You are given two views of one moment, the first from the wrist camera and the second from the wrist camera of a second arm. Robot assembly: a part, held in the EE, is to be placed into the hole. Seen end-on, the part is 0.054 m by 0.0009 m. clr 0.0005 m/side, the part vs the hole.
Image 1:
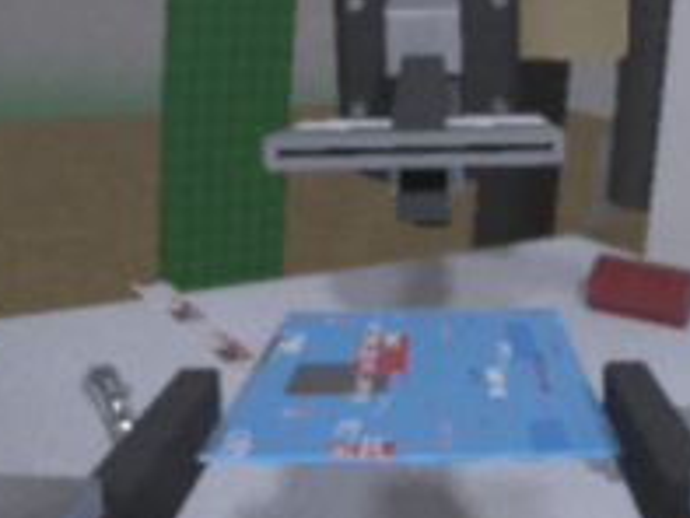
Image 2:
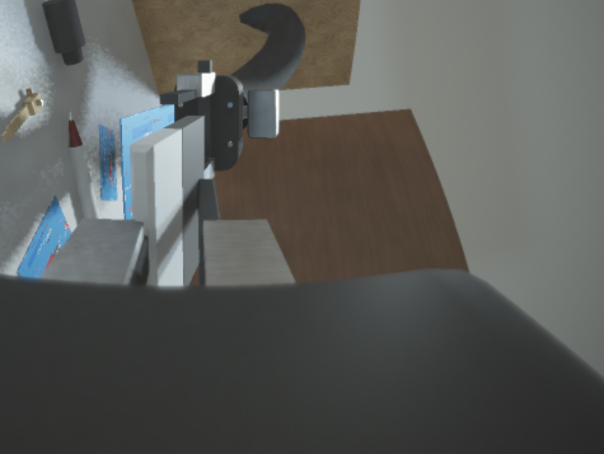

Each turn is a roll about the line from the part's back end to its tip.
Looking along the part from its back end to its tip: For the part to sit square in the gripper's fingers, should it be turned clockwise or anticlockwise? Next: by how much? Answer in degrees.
0 degrees

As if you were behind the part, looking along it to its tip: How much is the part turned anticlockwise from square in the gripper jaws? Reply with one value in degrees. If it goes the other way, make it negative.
0
